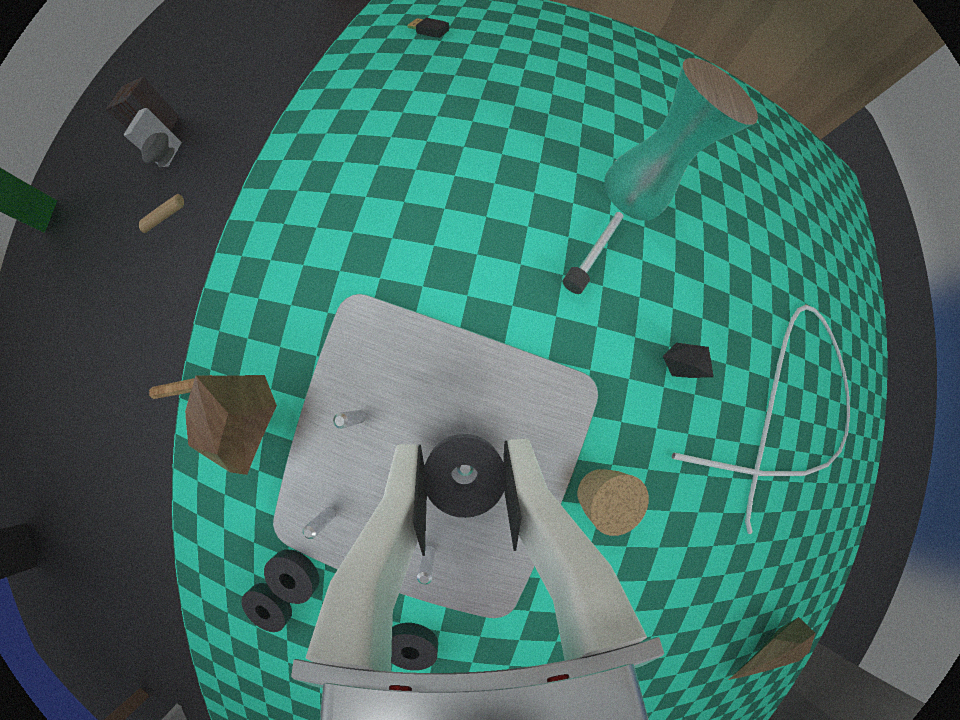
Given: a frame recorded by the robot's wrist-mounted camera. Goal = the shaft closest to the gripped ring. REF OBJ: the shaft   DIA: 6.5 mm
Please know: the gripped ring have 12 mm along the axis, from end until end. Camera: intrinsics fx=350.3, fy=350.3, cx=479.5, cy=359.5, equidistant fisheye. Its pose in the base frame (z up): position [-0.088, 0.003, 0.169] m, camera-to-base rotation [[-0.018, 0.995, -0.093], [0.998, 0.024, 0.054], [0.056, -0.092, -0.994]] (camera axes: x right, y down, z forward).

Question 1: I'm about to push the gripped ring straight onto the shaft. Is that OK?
Yes. It's lined up and straight, so push it straight on.

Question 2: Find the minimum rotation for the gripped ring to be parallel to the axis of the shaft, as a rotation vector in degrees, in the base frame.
[0, 0, 0]

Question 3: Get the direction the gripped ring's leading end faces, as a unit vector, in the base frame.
[0.00, 0.00, -1.00]

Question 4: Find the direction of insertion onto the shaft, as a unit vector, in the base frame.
[0.00, 0.00, -1.00]

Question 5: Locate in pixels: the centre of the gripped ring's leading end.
[464, 471]

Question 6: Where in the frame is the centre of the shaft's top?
[465, 468]

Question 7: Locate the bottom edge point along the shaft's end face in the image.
[465, 473]

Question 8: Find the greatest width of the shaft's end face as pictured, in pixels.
10 px

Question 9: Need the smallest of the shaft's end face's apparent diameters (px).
10 px

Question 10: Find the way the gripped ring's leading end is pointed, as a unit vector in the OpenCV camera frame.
[-0.05, 0.09, 0.99]

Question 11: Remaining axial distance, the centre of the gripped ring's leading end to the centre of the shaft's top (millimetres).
Can't tell exactly when looking along the axis: about 0 to 4 mm. A side view would help.

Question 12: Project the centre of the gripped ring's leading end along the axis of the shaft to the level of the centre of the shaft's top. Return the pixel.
[464, 471]

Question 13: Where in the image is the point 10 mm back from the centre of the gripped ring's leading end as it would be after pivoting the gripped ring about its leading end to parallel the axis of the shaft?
[464, 477]
